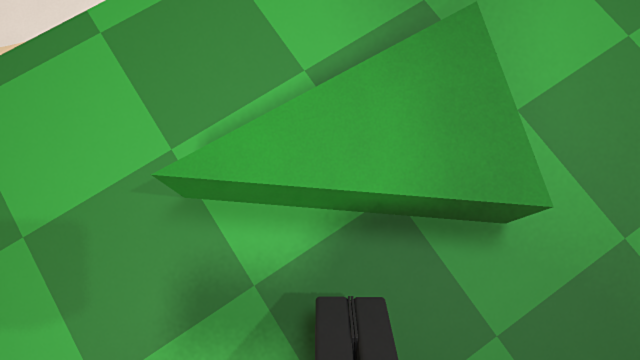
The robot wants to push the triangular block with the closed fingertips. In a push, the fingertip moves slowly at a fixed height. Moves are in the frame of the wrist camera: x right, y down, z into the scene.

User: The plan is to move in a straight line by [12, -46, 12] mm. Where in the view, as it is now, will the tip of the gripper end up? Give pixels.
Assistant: [384, 162]

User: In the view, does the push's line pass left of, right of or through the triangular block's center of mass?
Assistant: Through it

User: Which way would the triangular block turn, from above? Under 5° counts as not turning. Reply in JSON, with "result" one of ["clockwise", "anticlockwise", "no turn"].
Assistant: {"result": "no turn"}

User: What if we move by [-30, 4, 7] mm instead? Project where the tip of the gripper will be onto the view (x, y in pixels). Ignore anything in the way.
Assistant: [251, 322]

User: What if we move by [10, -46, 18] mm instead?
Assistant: [374, 163]
